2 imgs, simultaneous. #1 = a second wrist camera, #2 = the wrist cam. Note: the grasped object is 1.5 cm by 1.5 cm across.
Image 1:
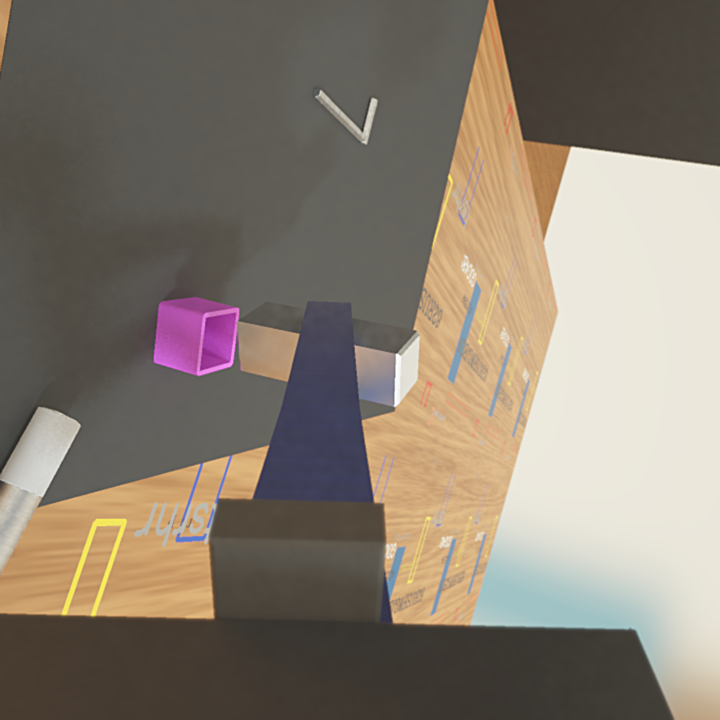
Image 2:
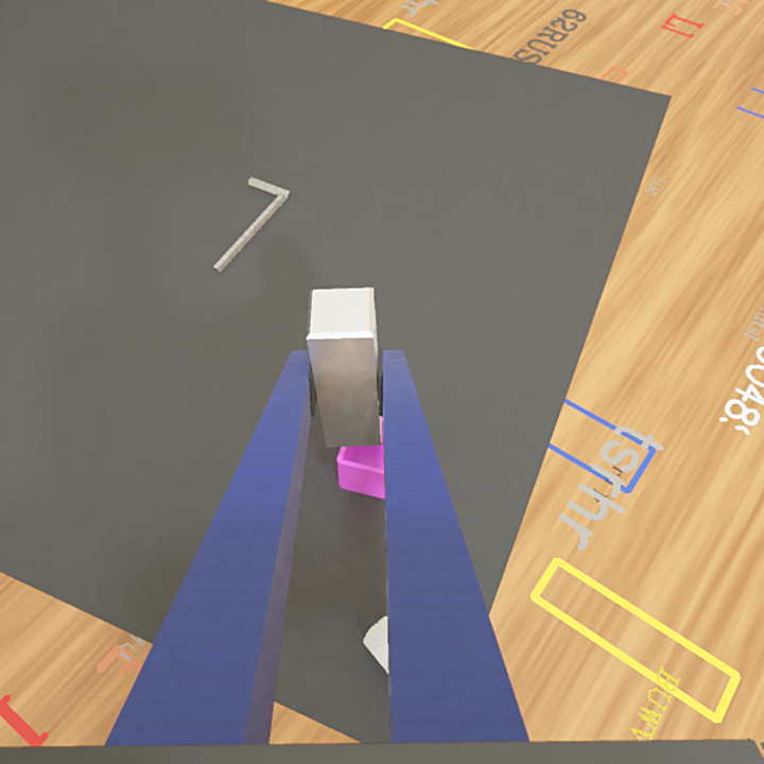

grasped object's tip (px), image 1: [251, 334]
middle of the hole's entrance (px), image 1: [218, 340]
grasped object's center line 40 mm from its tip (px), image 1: [383, 363]
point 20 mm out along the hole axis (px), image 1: [277, 357]
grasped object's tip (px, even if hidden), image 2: [354, 425]
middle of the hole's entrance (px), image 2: [375, 443]
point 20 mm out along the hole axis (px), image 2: [374, 404]
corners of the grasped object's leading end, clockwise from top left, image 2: [331, 406], [378, 405], [378, 444], [329, 446]
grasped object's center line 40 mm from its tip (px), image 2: [343, 331]
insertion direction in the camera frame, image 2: [0.00, 0.58, 0.81]
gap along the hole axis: 12.3 mm
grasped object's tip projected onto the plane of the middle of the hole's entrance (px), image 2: [355, 448]
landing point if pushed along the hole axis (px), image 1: [214, 325]
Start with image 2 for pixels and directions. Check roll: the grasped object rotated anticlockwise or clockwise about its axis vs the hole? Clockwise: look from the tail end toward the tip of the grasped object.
anticlockwise
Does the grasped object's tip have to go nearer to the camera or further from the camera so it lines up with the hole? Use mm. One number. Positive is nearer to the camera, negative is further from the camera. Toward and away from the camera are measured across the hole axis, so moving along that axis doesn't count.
-1.4
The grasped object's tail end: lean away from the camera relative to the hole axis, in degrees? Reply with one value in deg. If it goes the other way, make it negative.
1
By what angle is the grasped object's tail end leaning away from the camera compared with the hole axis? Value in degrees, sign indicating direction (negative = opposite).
1
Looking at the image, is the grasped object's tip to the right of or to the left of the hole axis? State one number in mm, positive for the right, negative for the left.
-5.8
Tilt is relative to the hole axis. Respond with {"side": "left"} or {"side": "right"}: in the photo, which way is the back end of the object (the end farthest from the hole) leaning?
{"side": "left"}
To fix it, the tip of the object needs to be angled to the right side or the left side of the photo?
It needs to be angled to the left side.
